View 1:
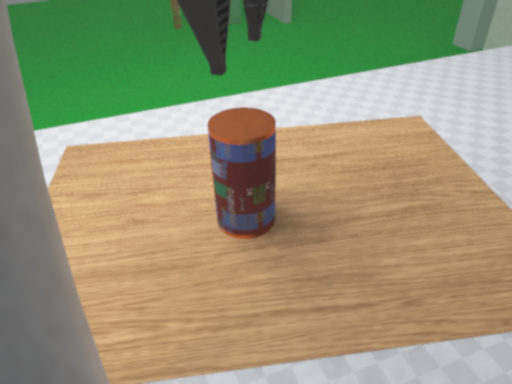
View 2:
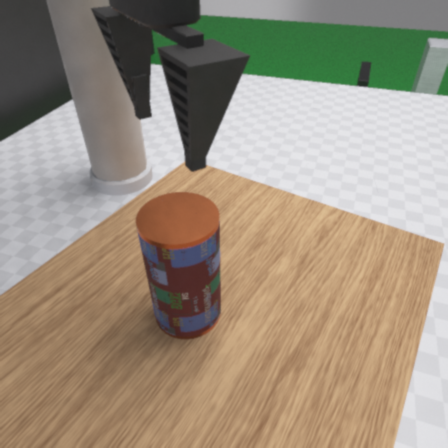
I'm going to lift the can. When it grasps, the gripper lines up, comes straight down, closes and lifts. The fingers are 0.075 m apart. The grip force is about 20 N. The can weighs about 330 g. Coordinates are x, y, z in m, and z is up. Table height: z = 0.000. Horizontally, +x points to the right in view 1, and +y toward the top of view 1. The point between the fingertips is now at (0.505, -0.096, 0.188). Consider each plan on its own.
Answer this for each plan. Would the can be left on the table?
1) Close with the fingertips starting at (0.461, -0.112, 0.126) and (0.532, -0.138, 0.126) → Yes.
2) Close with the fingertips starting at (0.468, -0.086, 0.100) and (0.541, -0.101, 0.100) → No.
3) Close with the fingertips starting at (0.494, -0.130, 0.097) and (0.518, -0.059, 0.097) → No.
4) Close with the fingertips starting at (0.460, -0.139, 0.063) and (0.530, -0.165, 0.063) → Yes.
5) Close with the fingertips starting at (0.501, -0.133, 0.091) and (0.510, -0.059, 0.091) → No.
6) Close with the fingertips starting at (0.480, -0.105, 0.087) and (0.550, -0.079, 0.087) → Yes.
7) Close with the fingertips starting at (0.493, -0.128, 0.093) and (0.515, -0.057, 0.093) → No.
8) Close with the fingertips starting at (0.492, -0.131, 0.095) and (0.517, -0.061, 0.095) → No.
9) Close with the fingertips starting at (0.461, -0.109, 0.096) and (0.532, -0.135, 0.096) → Yes.
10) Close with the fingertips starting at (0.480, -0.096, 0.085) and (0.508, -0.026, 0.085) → Yes.
